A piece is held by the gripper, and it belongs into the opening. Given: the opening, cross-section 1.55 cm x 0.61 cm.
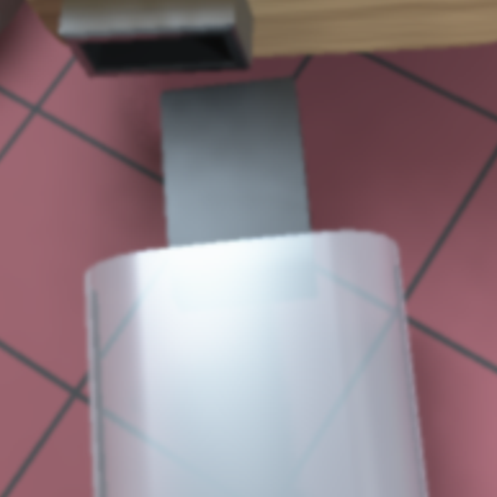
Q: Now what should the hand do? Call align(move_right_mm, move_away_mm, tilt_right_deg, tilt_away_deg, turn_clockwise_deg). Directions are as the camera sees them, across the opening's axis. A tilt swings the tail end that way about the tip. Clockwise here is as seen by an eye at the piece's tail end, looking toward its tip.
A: align(-8.3, -5.9, -7, -1, -4)
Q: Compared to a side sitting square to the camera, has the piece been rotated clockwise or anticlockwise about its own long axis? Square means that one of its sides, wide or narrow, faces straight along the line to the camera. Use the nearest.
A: Anticlockwise
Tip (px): [230, 94]
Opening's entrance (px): [157, 54]
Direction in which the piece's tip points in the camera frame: [-0.10, -0.94, 0.32]
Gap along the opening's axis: 1.1 mm
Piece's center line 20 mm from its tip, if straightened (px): [221, 258]
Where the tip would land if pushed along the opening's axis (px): [230, 85]
